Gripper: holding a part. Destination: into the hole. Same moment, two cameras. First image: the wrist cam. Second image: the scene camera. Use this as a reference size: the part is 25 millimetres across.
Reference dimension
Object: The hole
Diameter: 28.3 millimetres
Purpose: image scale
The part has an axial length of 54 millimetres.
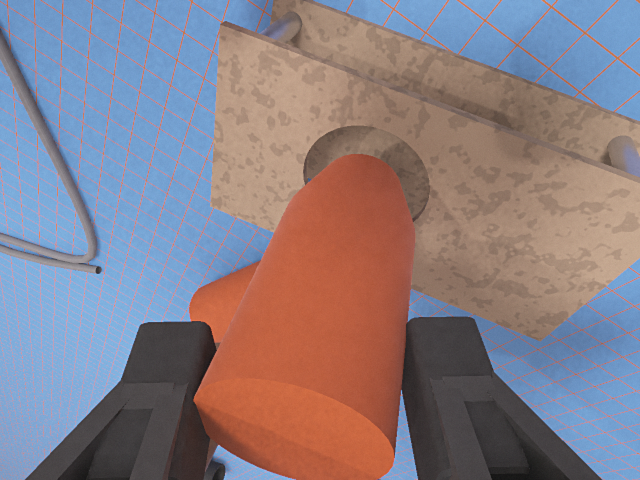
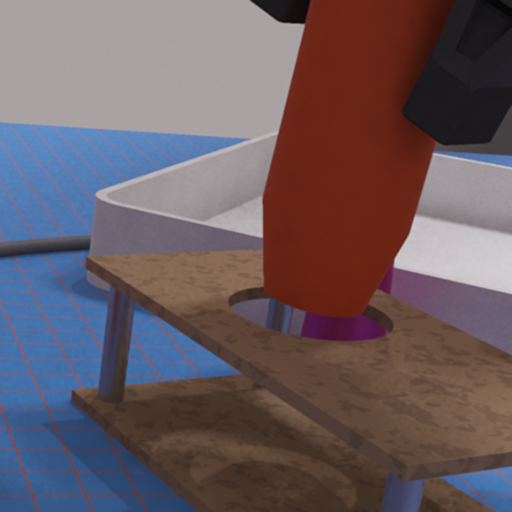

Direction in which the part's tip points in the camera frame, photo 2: [-0.19, 0.92, 0.36]

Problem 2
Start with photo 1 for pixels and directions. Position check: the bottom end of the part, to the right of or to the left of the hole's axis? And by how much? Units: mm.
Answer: Left, 0.3 mm

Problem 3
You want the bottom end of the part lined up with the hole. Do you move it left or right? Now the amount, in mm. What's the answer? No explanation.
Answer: Right, 0.3 mm

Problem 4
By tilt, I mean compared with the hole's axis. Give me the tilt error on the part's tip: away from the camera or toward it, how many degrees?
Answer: Away from the camera, 3°

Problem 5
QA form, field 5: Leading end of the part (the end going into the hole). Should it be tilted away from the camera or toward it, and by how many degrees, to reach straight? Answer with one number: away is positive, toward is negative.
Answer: -3°
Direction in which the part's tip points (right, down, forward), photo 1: [0.22, -0.64, 0.74]
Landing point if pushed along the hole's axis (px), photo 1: (363,183)
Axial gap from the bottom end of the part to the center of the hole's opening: 2.6 mm
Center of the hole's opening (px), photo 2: (310,312)
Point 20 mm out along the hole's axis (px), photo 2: (329,198)
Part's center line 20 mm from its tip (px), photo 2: (343,185)

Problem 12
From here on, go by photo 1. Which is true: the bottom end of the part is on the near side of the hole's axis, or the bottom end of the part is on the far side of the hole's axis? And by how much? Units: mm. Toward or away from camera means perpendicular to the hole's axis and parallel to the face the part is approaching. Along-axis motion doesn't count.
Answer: Near side, 0.4 mm
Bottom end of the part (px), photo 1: (360,190)
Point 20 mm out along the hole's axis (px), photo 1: (338,245)
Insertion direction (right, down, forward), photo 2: [-0.10, 0.94, 0.32]
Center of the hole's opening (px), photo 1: (363,185)
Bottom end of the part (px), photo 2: (313,296)
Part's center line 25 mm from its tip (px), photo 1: (337,270)
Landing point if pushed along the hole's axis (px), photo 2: (311,311)
